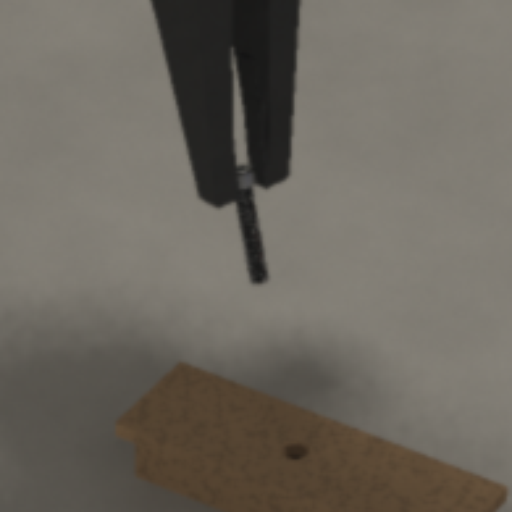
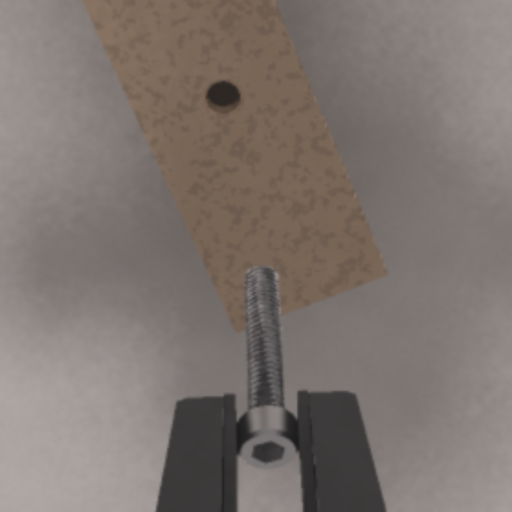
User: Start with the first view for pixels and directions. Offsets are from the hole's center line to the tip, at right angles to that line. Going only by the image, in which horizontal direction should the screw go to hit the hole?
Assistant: Rightward
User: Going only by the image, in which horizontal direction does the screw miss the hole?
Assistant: Leftward
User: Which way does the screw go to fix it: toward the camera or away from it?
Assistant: Toward the camera, 2.8 mm.
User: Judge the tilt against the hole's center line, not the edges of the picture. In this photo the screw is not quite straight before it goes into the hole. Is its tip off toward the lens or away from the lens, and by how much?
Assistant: Toward the lens, 14.5°
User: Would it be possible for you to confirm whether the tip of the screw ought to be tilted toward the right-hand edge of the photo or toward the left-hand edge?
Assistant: It ought to be tilted toward the left-hand edge.
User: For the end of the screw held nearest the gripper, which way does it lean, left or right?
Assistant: left
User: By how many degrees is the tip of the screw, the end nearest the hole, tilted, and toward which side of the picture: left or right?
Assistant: 10.8° to the right
